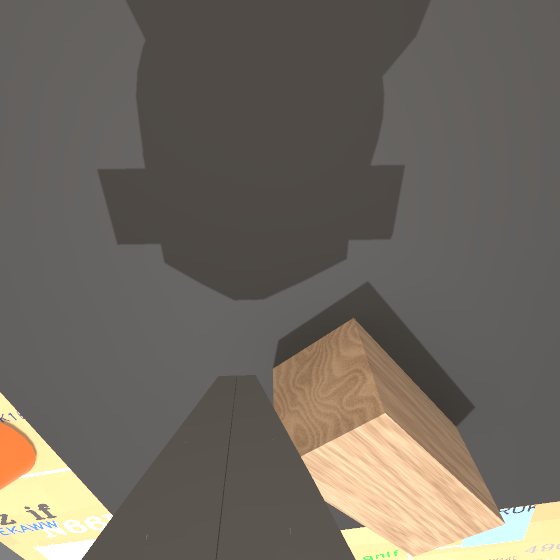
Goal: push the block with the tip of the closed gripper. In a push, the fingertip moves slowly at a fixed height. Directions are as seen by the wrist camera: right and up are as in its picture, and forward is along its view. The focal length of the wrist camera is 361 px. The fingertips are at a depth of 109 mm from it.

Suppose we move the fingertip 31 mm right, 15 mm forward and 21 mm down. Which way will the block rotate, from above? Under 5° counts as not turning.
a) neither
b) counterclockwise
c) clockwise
a

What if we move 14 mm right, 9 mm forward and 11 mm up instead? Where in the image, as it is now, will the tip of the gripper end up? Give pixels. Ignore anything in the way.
(285, 347)

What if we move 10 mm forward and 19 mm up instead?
(242, 323)

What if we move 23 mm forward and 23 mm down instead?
(246, 433)
